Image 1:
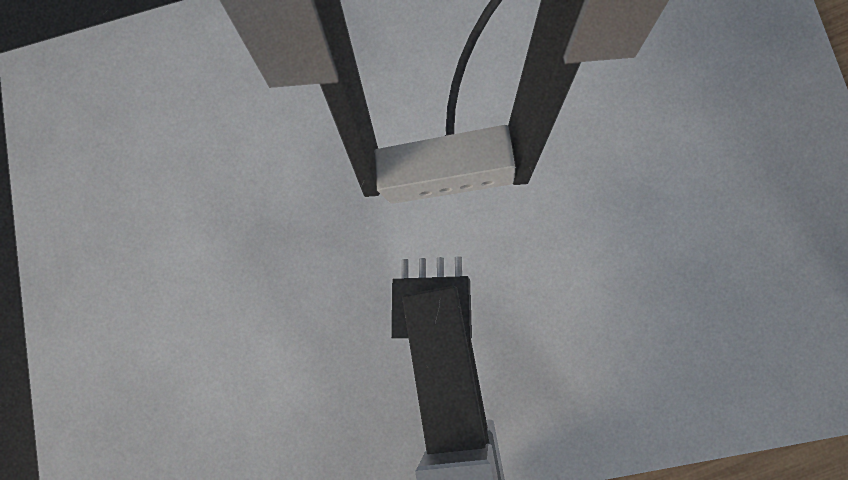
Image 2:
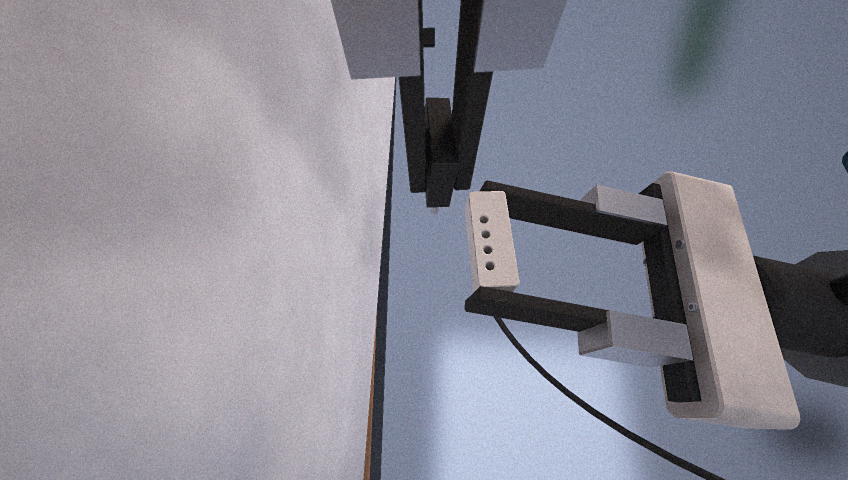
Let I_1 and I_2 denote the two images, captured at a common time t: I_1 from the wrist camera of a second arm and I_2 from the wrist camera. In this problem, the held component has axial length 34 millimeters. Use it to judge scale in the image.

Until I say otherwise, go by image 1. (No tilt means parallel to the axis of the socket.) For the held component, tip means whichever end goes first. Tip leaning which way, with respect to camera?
Away from the camera.

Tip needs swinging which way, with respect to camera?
Toward the camera.

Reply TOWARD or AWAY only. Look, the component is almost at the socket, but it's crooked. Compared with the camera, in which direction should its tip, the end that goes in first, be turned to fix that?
TOWARD

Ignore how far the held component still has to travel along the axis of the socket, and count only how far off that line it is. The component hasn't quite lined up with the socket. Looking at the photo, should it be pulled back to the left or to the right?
It should be pulled back to the right.

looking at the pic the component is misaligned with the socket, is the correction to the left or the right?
to the right

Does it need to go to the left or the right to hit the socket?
right

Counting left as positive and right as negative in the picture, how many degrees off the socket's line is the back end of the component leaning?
6°

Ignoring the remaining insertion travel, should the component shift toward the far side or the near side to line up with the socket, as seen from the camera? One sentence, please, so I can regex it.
It should shift toward the near side.

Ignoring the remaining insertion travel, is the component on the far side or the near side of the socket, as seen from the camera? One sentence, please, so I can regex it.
It is on the far side.

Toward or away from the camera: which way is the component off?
Away from the camera
